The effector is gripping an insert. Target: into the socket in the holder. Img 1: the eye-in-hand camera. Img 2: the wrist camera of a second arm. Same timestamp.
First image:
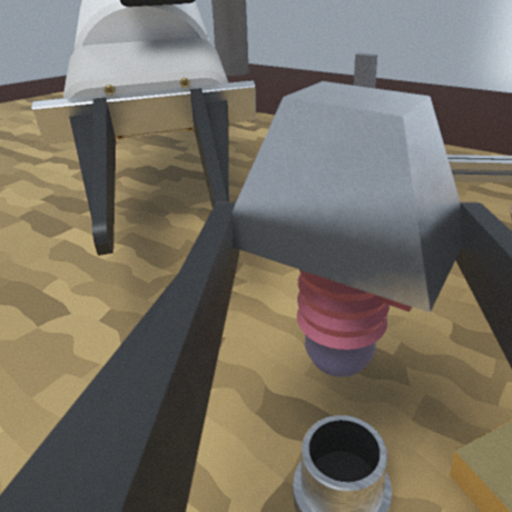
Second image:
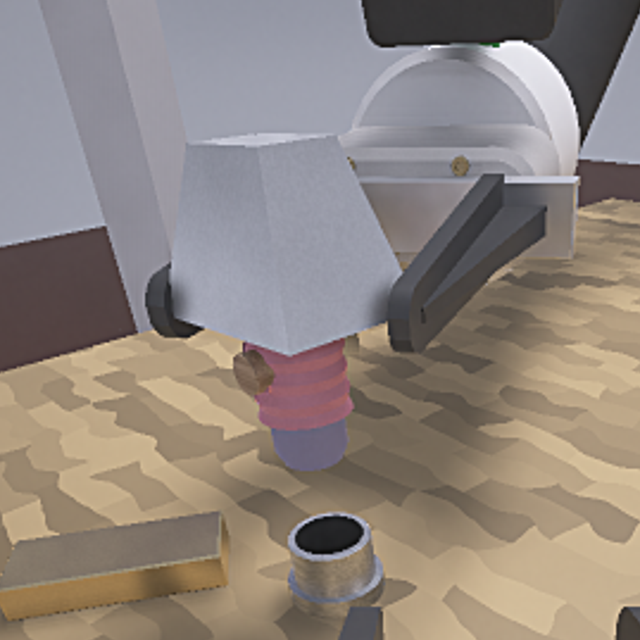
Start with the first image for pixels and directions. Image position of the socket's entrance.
(344, 449)
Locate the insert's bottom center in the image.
(339, 355)
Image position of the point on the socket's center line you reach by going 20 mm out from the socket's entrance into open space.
(347, 389)
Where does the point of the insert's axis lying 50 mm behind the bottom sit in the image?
(352, 171)
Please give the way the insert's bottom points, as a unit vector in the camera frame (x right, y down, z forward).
[-0.03, 0.92, 0.39]
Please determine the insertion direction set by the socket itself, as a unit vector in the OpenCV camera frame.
[-0.01, 0.93, 0.36]
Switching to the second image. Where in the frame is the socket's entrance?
(329, 534)
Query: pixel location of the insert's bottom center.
(313, 457)
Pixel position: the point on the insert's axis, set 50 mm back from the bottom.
(275, 231)
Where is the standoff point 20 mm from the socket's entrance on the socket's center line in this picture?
(318, 468)
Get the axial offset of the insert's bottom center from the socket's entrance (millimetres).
25.9 mm
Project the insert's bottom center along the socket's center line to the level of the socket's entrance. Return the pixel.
(329, 545)
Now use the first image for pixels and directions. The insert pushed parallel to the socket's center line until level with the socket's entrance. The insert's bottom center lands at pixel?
(335, 432)
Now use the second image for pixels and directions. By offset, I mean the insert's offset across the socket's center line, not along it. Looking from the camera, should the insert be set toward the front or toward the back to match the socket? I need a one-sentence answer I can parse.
It should be set toward the back.
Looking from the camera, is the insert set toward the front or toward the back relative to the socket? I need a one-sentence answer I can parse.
It is set toward the front.
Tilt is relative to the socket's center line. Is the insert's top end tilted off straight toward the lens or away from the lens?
Away from the lens, 2 degrees.
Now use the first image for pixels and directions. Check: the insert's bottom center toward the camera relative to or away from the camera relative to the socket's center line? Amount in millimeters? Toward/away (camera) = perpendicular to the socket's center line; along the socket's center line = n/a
away, 4.6 mm
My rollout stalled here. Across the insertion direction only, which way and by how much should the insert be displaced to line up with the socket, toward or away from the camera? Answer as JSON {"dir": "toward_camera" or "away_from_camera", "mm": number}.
{"dir": "toward_camera", "mm": 4.6}
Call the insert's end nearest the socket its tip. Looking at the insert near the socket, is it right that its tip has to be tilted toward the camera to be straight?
Yes
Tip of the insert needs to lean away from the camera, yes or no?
No
